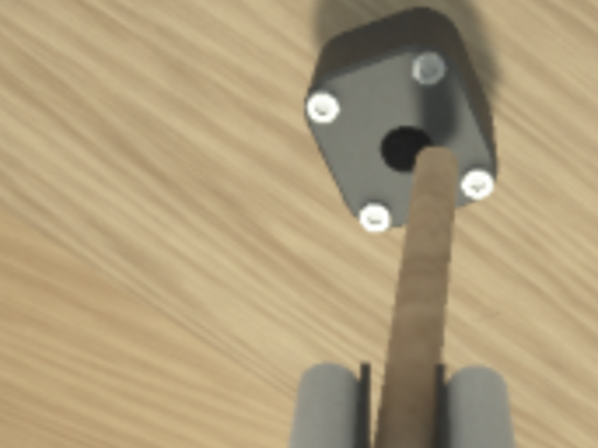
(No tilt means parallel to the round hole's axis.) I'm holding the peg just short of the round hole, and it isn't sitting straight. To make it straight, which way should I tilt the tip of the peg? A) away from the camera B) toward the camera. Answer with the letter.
A
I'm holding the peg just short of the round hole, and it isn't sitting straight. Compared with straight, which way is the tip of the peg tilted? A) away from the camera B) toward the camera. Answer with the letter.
B
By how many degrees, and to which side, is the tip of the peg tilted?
3.6° to the right
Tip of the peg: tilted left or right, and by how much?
Right by 3.6°
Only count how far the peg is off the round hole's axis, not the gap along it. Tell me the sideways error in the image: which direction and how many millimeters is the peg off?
Right, 6.2 mm
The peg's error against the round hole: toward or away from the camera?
Toward
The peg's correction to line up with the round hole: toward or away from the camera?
Away
